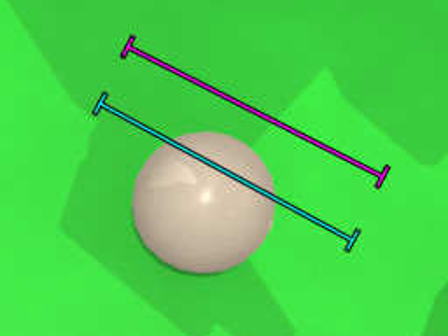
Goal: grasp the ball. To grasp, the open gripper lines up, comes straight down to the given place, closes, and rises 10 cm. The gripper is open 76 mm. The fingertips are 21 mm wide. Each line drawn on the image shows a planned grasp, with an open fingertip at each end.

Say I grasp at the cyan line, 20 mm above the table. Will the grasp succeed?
Yes
